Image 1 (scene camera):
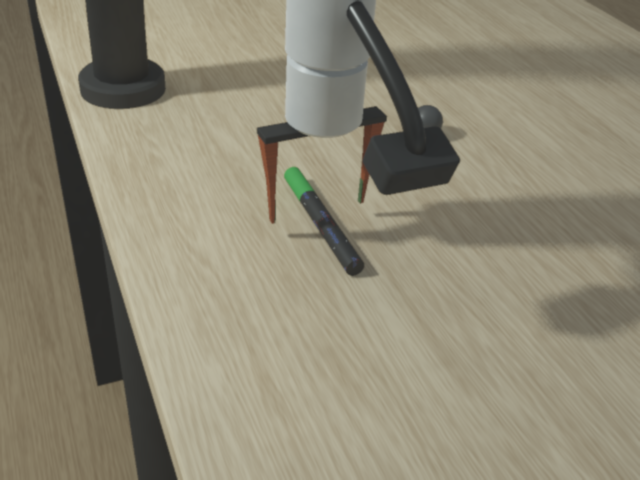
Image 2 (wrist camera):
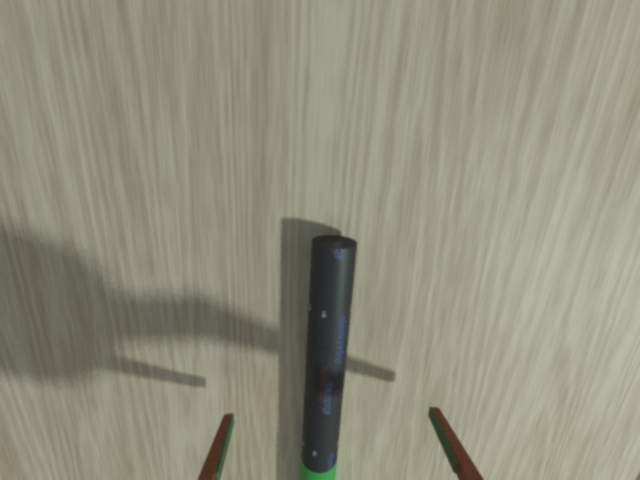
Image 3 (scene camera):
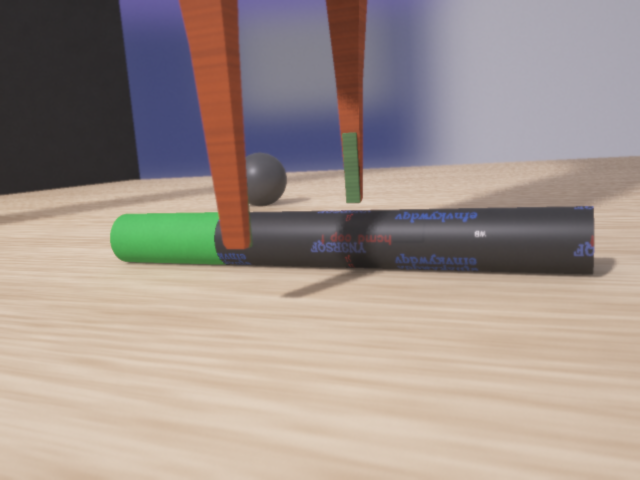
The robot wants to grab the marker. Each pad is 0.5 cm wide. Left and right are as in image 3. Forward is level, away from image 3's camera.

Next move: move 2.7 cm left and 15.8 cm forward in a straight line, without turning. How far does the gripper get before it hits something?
About 4.5 cm
